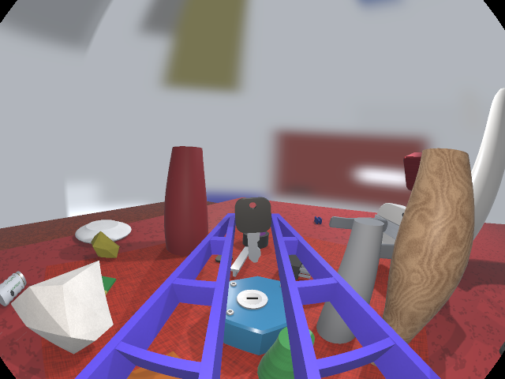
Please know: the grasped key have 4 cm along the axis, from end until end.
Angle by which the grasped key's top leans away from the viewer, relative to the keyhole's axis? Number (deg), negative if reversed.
-5

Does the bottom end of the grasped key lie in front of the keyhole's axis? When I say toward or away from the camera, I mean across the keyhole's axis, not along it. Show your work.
Tip at [255, 261], keyhole at [252, 298]
Gap along the axis ≈ 33.0 mm
Pushed straight in, it lands at [252, 301]
Its miss has a component of 3.2 px toward the viewer
Scale that way ≈ 0.87 px/mm
Offset = 3.2 / 0.87 = 3.7 mm
Answer: yes

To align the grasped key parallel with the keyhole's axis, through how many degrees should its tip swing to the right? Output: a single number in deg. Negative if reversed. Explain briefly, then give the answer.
Tip at [255, 261]
30 mm back along its center line: [253, 216]
If it were straight, that would be at [258, 214]
The difference has a component of 5.2 px to the left
At about 1.77 px/mm, that's 5.2 / 1.77 = 2.9 mm
Its top leans asin(2.9 / 30) = 6° that way, so its tip points to the right
Answer: -6

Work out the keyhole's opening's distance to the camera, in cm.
14.0 cm

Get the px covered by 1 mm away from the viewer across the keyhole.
0.8

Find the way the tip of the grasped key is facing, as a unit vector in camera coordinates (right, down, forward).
[0.05, 0.98, 0.19]
